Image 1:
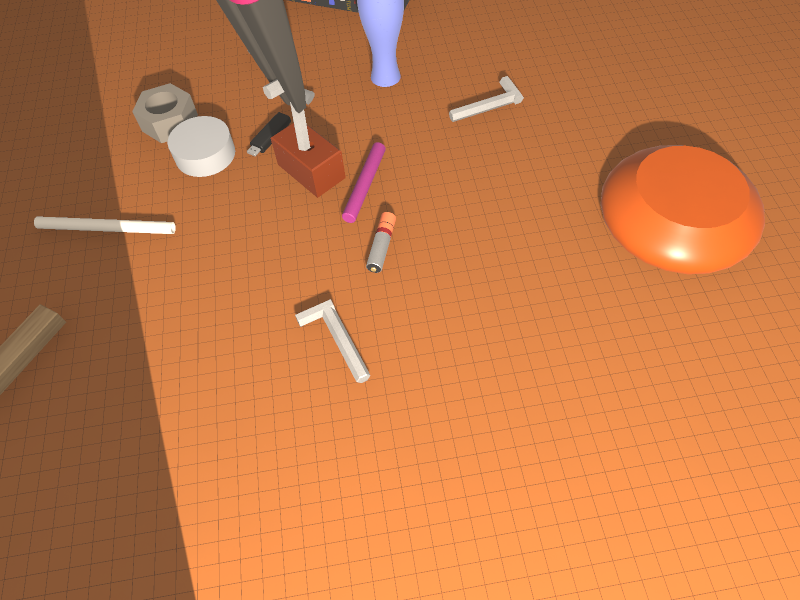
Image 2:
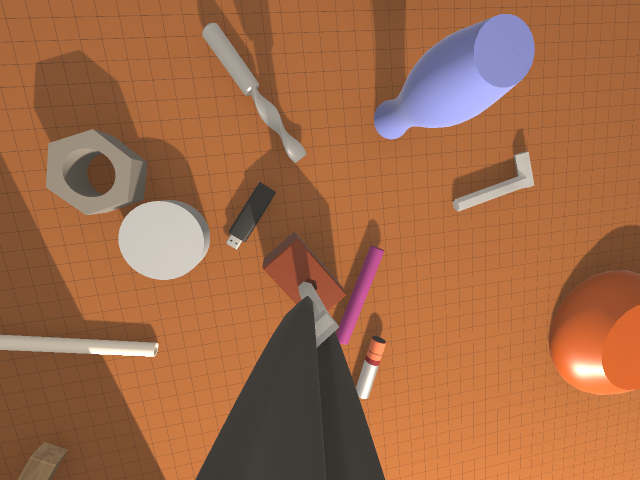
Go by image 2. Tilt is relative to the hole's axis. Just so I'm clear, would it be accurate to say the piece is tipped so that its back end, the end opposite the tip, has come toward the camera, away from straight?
Yes

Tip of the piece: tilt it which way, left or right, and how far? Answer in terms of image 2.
2° to the right

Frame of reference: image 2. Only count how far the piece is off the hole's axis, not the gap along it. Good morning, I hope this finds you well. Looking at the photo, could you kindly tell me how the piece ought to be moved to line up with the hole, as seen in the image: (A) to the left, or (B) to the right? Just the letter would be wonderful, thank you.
B

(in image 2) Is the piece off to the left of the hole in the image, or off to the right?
It's off to the left.
